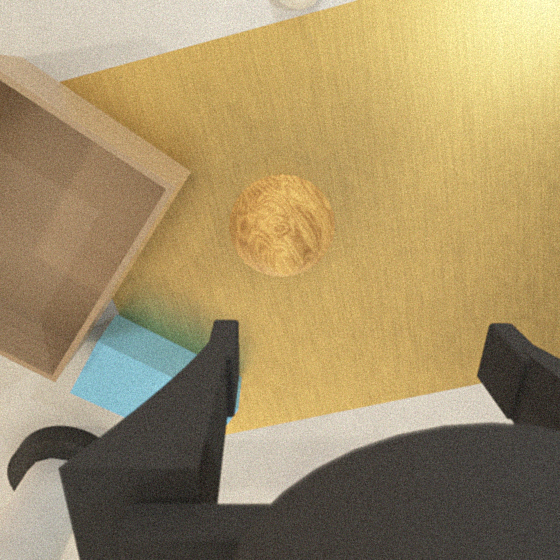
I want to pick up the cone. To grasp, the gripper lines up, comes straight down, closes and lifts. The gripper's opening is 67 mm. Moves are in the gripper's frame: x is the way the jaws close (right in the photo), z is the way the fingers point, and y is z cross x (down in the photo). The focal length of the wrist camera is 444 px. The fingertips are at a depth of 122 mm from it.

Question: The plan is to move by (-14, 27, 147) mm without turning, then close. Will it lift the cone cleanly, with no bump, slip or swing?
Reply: Yes.

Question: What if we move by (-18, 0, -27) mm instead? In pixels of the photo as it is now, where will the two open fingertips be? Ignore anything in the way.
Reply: (150, 412) and (455, 414)
